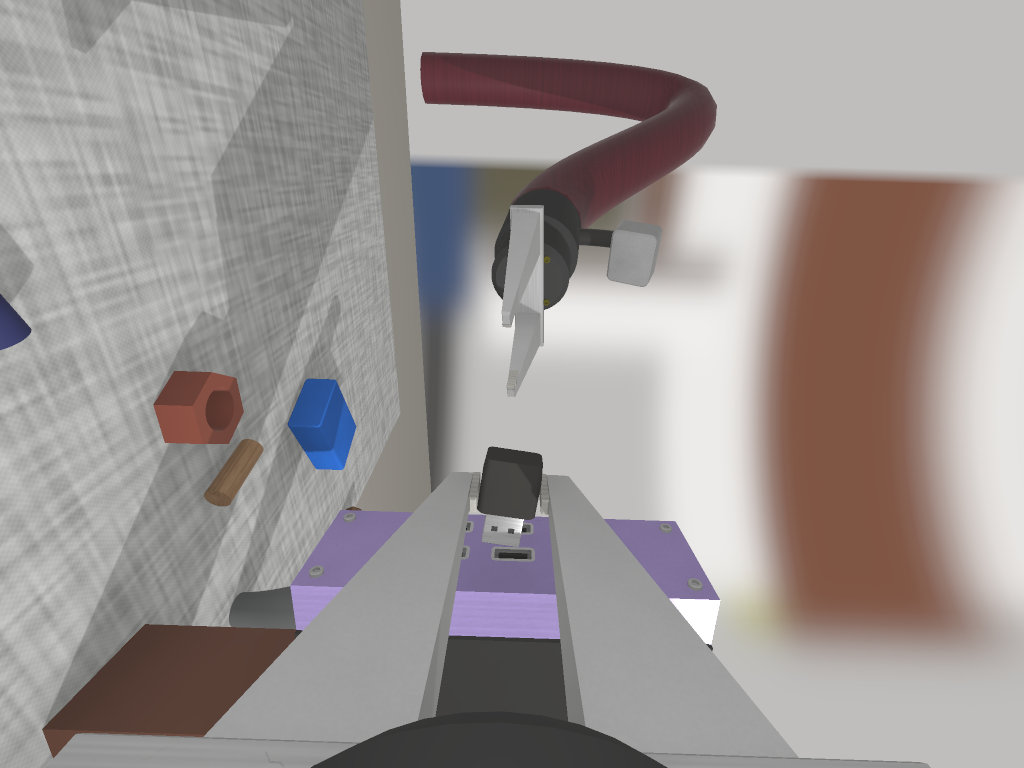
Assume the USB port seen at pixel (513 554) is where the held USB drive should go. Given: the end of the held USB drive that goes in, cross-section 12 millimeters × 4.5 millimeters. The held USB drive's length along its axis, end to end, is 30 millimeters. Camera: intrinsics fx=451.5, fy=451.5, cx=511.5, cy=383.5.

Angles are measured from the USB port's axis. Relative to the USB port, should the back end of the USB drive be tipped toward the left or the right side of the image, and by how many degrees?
Toward the left side, 7 degrees
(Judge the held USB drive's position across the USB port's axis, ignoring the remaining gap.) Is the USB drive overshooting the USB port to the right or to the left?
left
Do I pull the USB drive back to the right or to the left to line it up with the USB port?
right
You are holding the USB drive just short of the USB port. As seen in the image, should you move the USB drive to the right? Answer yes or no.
Yes
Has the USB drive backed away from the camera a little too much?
No
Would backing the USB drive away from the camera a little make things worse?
No
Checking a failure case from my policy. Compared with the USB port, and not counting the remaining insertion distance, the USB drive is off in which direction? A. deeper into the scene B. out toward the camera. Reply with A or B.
B
